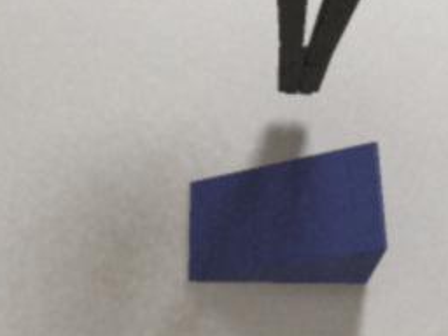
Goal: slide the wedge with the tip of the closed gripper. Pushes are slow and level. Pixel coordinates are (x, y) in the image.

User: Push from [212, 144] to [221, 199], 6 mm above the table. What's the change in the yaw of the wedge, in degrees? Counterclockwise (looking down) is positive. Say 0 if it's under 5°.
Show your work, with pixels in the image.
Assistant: In the image, it goes mostly down.
The center of mass is at [305, 220]. Projected to the push's height, it's at [302, 227].
The push's line passes left of the center of mass.
Pushing down, left of the center of mass, turns it counterclockwise.
Answer: 17
